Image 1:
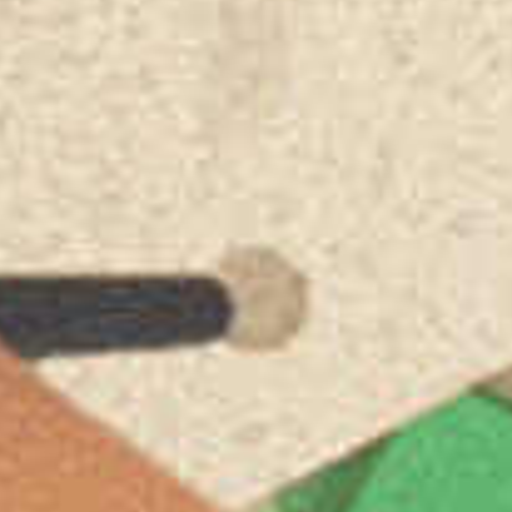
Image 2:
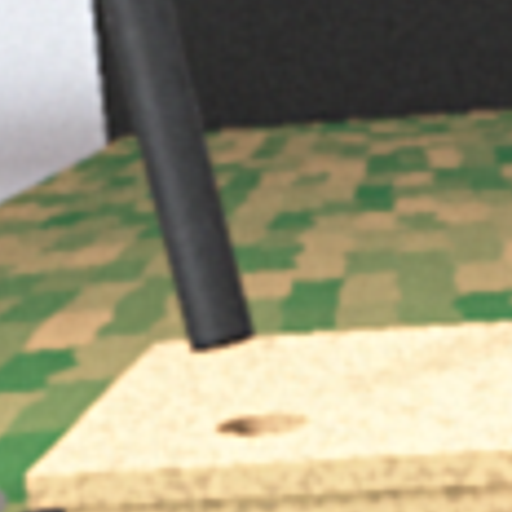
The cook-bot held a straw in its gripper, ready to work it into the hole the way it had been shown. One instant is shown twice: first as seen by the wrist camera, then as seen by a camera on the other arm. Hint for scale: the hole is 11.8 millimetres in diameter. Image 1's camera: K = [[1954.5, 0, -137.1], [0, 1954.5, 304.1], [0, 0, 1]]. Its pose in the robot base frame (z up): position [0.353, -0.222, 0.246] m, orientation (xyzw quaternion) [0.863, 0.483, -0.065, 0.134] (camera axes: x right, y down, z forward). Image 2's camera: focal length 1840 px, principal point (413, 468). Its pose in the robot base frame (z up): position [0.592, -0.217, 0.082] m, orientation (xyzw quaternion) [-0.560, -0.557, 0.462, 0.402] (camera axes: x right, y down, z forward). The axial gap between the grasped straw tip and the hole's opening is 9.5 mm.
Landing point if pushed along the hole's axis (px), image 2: (230, 420)
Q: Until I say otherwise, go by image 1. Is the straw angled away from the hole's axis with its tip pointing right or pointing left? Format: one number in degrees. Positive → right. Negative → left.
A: 19
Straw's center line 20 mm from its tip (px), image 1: (114, 313)
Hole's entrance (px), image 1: (255, 299)
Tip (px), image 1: (198, 310)
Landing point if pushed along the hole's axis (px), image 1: (204, 295)
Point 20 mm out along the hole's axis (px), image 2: (248, 258)
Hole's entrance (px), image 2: (264, 424)
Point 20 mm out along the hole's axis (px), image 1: (245, 332)
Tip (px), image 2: (223, 344)
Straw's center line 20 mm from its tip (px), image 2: (183, 185)
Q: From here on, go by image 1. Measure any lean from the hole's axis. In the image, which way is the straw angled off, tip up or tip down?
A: Tip down
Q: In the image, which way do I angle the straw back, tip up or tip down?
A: Tip up
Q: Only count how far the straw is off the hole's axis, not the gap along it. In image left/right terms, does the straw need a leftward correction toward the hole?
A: No
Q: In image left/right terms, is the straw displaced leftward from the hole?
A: Yes
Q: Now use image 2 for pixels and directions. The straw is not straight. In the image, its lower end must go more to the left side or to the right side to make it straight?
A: left
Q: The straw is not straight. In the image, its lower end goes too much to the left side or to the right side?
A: right
